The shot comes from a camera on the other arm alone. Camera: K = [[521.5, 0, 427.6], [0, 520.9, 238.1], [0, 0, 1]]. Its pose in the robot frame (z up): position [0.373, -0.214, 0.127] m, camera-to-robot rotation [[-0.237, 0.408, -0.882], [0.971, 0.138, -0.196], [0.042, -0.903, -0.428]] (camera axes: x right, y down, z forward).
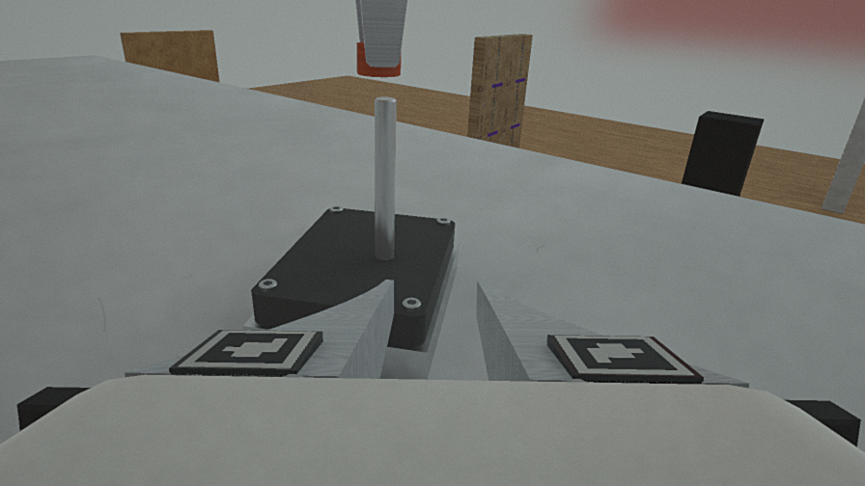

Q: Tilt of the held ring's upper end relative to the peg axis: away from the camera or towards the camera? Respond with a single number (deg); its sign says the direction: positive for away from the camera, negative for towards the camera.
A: 1.3
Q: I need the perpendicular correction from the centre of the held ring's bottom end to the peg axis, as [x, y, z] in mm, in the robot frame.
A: [2.3, 3.3, 0.0]
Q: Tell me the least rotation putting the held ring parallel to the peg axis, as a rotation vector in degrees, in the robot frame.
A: [0, 1, 0]
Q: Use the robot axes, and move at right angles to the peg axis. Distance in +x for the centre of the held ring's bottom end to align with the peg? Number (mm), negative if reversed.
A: 2
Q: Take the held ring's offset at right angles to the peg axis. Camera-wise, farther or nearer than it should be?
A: Farther
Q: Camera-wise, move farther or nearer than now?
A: Nearer
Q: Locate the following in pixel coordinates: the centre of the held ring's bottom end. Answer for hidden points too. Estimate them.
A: (378, 74)
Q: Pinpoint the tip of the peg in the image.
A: (385, 98)
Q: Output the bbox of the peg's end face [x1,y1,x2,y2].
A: [376, 96, 394, 100]
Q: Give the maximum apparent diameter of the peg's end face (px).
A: 19
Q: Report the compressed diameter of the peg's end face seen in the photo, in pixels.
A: 4
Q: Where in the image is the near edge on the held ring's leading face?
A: (378, 77)
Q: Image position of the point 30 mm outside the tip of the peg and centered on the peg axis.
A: (386, 7)
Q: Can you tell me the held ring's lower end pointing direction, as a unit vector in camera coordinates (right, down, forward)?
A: [-0.04, 0.91, 0.41]
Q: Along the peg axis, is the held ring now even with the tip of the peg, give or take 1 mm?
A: No
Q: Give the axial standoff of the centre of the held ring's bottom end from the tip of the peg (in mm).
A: 8
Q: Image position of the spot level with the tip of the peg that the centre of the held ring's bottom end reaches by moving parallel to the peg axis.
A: (378, 96)
